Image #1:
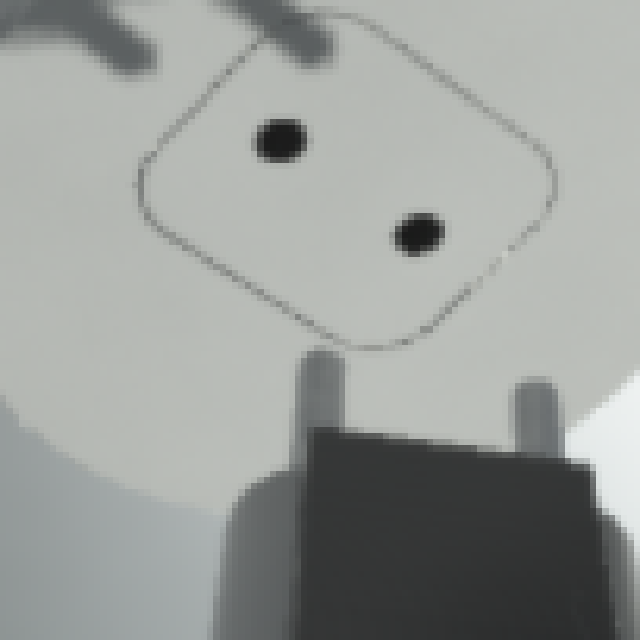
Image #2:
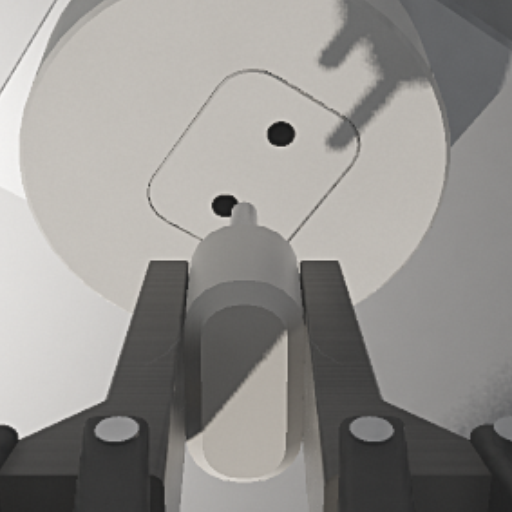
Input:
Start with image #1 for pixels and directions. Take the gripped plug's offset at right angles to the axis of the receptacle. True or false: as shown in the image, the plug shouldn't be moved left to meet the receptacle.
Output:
False
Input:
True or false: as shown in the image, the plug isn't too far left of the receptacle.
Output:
True
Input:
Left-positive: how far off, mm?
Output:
-2.7 mm
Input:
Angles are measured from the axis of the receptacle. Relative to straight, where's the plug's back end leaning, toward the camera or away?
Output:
It's leaning toward the camera.
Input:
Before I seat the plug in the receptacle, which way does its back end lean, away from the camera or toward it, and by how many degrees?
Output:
Toward the camera, by 3.2 degrees.
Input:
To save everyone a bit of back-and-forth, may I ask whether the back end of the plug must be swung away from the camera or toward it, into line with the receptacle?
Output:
Away
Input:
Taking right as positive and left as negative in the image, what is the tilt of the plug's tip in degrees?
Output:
9.7°
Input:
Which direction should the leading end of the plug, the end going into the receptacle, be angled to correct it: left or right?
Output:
left
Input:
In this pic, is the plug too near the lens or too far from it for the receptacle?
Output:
Too far
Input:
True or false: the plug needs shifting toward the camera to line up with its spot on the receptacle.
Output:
True
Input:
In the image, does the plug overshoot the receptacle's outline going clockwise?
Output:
No.
